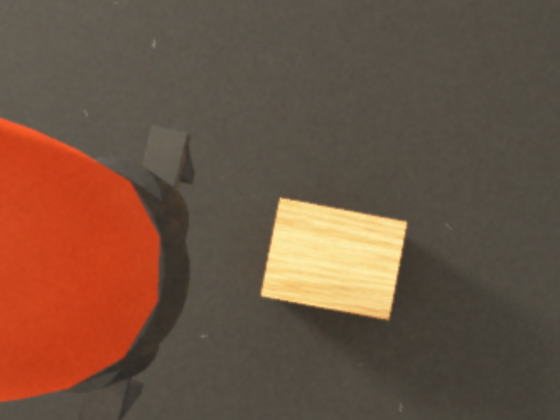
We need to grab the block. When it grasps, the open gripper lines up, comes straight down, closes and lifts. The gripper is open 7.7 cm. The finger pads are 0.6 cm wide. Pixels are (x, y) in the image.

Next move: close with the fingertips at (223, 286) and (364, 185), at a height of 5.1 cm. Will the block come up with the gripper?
No
